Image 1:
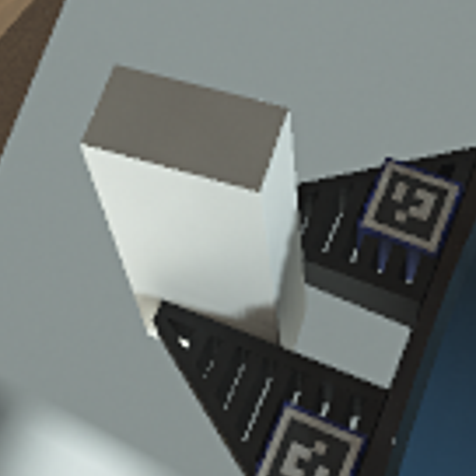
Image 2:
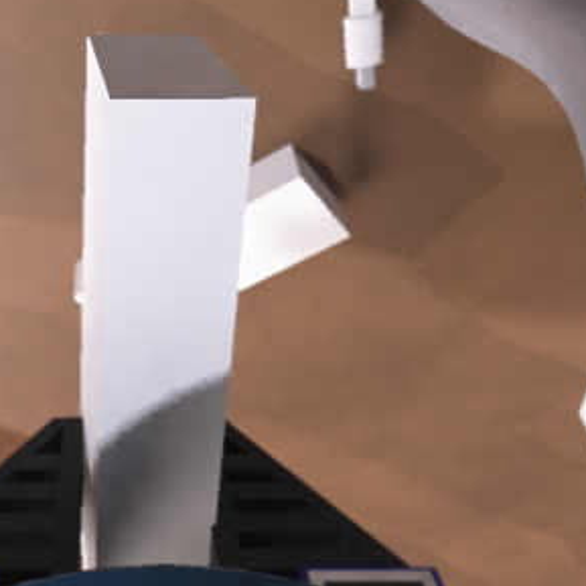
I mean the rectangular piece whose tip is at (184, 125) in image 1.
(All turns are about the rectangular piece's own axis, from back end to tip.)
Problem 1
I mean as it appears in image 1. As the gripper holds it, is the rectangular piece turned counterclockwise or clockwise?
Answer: counterclockwise

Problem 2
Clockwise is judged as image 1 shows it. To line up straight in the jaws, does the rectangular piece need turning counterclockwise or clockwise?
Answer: clockwise

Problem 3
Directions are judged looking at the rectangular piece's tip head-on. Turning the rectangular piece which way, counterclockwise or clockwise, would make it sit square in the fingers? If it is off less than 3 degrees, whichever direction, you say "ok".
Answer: clockwise

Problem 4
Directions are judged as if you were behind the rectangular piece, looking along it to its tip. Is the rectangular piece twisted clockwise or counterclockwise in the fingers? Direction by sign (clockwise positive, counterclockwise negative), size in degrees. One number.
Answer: 6
